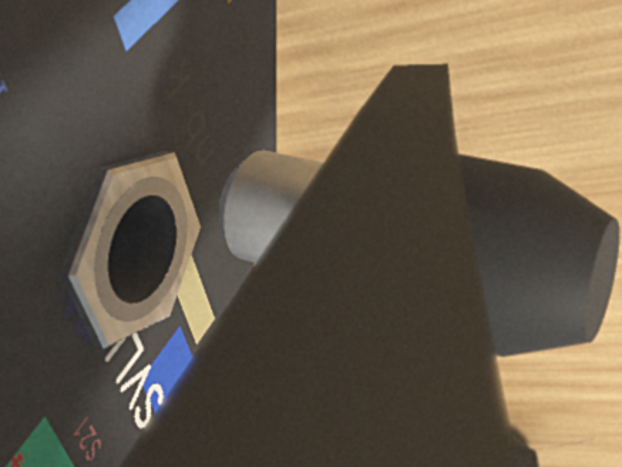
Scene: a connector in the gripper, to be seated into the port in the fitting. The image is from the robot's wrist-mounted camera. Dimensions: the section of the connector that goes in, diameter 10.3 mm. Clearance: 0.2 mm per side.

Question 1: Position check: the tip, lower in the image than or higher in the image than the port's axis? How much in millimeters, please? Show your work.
Tip at (240, 201), port at (143, 249)
Gap along the axis ≈ 10.0 mm
Pushed straight in, it lands at (149, 182)
Its miss has a component of 66.8 px toward the top of the picture
Scale that way ≈ 10.43 px/mm
Offset = 66.8 / 10.43 = 6.4 mm
Answer: Higher, 6.4 mm
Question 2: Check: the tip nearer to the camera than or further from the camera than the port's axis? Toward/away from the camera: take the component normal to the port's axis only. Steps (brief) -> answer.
Tip at (240, 201), port at (143, 249)
Gap along the axis ≈ 10.0 mm
Pushed straight in, it lands at (149, 182)
Its miss has a component of 10.9 px nearer to the camera
Scale that way ≈ 6.11 px/mm
Offset = 10.9 / 6.11 = 1.8 mm
Answer: Nearer
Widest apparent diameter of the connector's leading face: 77 px
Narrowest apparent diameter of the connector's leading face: 39 px
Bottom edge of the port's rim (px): (129, 303)
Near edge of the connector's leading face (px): (220, 196)
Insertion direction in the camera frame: [-0.94, -0.19, 0.28]
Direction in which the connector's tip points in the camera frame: [-0.94, -0.19, 0.28]
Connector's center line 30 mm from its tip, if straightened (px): (547, 268)
